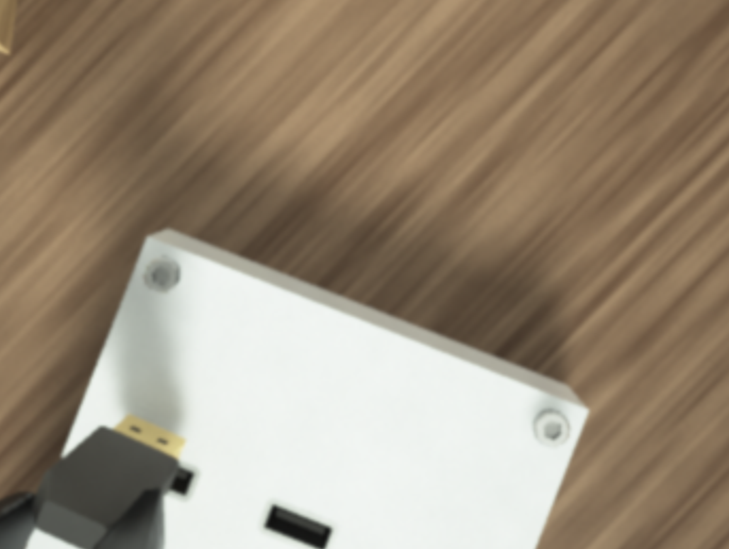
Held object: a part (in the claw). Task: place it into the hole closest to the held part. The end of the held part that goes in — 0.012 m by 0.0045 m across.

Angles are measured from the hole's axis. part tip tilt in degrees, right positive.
2.0
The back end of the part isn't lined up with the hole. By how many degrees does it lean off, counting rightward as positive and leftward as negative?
-2.0°
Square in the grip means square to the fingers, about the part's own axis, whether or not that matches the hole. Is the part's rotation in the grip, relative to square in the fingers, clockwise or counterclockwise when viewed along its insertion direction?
Clockwise
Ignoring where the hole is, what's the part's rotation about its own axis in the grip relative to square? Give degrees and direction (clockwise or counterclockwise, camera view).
23.8° clockwise
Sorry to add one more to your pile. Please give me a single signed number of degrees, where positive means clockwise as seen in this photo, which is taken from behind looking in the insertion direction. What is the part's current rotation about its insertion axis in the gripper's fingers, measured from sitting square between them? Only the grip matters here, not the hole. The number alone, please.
23.8
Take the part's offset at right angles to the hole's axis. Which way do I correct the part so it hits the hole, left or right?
right
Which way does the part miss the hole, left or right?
left
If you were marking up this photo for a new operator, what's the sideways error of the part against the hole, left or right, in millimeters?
Left, 0.7 mm
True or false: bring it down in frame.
True
